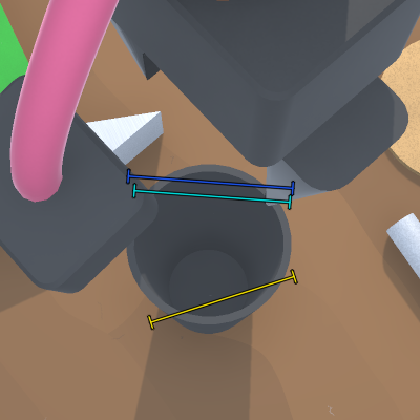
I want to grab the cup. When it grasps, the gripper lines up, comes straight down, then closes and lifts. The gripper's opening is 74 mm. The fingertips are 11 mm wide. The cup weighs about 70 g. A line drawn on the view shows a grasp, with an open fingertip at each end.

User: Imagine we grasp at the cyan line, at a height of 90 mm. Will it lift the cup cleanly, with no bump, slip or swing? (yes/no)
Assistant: no
